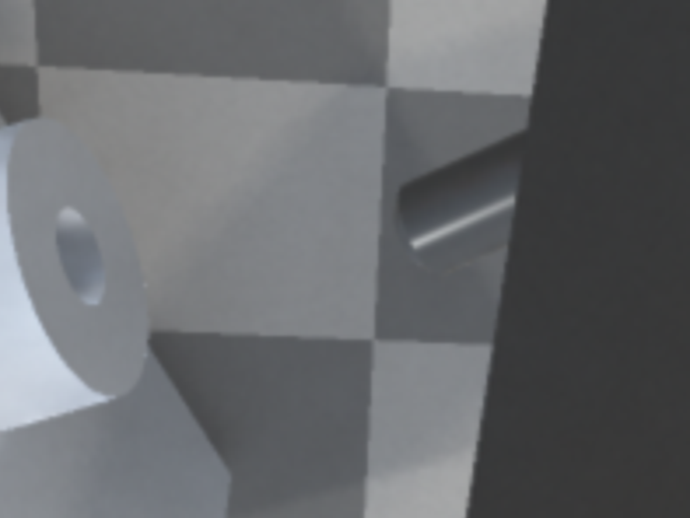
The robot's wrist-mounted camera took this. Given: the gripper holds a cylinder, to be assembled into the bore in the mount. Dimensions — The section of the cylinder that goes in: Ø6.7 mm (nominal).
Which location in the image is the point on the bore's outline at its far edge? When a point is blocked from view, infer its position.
(100, 251)

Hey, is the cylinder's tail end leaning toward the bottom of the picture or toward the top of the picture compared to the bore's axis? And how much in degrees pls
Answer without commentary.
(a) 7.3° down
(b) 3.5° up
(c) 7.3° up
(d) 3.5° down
c

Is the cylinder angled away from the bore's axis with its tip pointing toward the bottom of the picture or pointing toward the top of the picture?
Down

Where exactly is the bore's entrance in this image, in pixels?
(80, 256)

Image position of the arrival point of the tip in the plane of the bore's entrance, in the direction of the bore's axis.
(86, 331)

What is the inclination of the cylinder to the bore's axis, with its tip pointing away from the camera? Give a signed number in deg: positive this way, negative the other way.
6.5

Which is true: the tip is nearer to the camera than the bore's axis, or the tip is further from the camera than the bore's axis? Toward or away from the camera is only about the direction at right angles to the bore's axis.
Nearer

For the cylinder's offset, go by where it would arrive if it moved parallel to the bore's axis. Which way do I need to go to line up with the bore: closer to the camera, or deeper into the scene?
Deeper into the scene.

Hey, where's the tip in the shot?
(411, 234)

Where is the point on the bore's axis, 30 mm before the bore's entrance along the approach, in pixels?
(493, 132)

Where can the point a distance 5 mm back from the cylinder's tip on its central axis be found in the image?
(477, 205)

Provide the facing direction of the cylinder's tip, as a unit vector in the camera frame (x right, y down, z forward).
[-0.89, 0.40, 0.22]
